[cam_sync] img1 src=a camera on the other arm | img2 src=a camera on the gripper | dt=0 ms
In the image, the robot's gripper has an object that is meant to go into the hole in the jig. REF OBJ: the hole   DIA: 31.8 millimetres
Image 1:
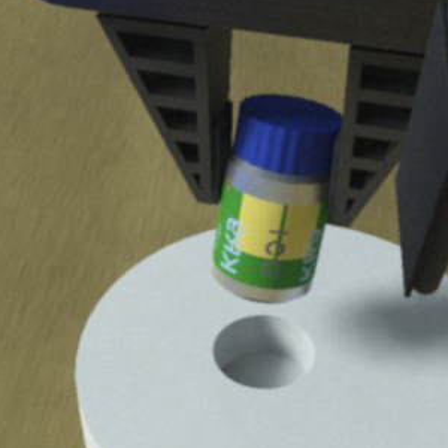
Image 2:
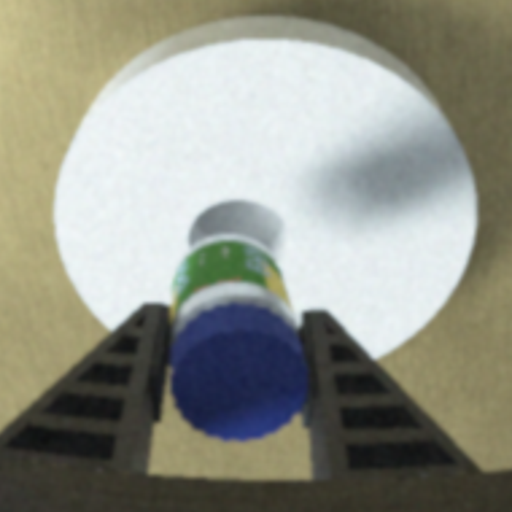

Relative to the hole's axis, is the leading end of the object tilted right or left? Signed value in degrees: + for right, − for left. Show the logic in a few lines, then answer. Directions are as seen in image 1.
Leading end at (260, 280)
50 mm back along its center line: (291, 118)
If it were straight, that would be at (265, 136)
The difference has a component of 25.5 px right
At about 3.83 px/mm, that's 25.5 / 3.83 = 6.7 mm
Its tail end leans asin(6.7 / 50) = 8° that way, so its leading end points left
=> -8
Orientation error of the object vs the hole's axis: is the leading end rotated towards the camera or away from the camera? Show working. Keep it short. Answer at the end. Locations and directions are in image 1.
Leading end at (260, 280)
50 mm back along its center line: (291, 118)
If it were straight, that would be at (265, 136)
The difference has a component of 25.1 px away from the camera
At about 2.14 px/mm, that's 25.1 / 2.14 = 11.7 mm
Its tail end leans asin(11.7 / 50) = 14° that way, so its leading end points towards the camera
=> towards
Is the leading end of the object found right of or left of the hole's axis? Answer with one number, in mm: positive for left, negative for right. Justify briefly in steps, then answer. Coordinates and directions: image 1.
Leading end at (260, 280), hole at (263, 350)
Gap along the axis ≈ 24.6 mm
Pushed straight in, it lands at (258, 339)
Its miss has a component of 5.9 px left
Scale that way ≈ 3.21 px/mm
Offset = 5.9 / 3.21 = 1.8 mm
=> +1.8
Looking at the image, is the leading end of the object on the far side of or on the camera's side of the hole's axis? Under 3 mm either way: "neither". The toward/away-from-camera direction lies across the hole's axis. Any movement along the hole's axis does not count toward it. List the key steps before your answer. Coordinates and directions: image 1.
Image 1: leading end at (260, 280), hole at (263, 350)
Image 2: leading end at (227, 282), hole at (239, 242)
Let g be the gap along the axis, d the offset away from image 1's camera, and s the offset to the right in image 1
s ≈ -1.8 mm
In image 1 it looks 20.5 mm out along the axis: 0.69 g + 0.72 d = 20.5
In image 2 it looks 11.2 mm out along the axis: 0.6 g - 0.78 d - 0.17 s = 11.2
Solving: g = 24.6 mm, d = 4.9 mm
=> far side
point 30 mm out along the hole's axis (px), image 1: (266, 278)
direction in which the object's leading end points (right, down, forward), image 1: [-0.14, 0.83, 0.54]
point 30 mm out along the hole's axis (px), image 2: (236, 308)
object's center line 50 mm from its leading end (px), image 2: (239, 384)
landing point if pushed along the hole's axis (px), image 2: (230, 230)
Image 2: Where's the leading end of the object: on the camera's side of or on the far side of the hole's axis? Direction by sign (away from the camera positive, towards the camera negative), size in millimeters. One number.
-4.4
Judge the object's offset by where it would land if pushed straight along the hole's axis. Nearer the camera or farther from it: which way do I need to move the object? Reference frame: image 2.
Farther from it.
